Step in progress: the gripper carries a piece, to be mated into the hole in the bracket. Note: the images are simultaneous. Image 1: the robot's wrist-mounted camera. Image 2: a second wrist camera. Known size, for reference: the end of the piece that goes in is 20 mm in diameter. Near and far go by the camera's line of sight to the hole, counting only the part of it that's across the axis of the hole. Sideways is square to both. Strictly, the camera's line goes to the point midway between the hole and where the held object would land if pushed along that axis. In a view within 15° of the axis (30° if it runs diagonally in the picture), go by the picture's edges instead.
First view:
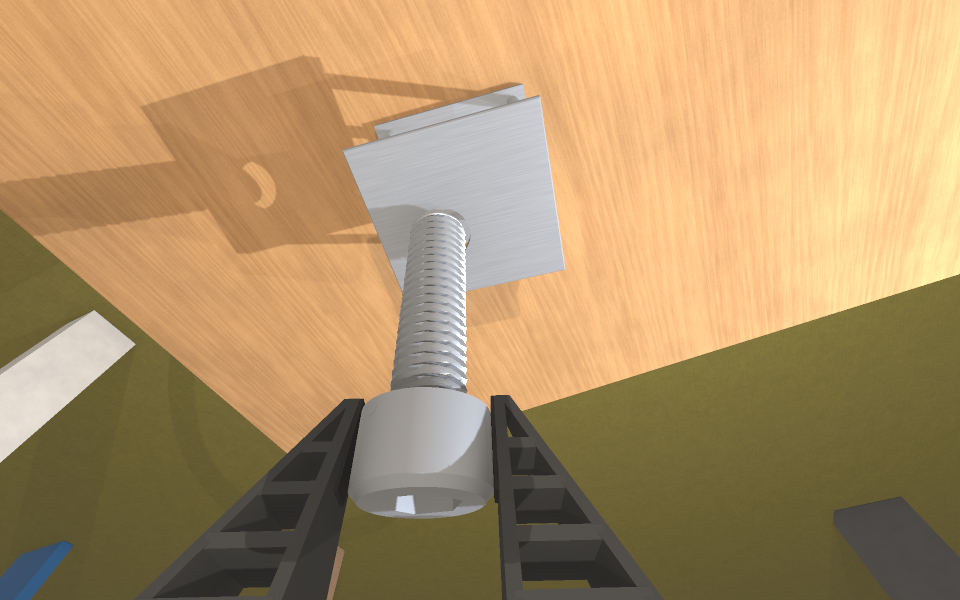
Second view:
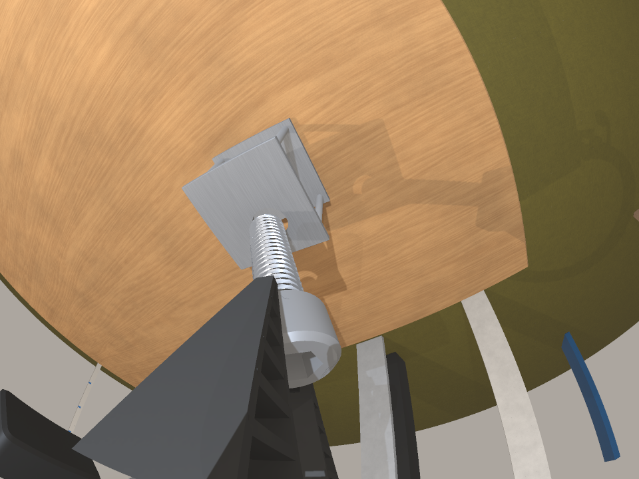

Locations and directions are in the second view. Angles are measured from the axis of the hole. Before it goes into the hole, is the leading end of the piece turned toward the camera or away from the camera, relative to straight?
away

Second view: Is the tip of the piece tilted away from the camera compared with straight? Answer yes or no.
yes

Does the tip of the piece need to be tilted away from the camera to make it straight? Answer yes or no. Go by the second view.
no

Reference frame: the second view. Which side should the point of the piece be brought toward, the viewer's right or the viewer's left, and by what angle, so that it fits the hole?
The viewer's right, 14°

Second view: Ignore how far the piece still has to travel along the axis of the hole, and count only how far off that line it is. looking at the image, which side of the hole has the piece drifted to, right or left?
left

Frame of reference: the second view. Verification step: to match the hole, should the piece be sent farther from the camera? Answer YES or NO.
NO

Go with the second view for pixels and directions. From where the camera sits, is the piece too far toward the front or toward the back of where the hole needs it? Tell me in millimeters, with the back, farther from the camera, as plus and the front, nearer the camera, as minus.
+2 mm

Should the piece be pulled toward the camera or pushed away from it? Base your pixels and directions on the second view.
pulled
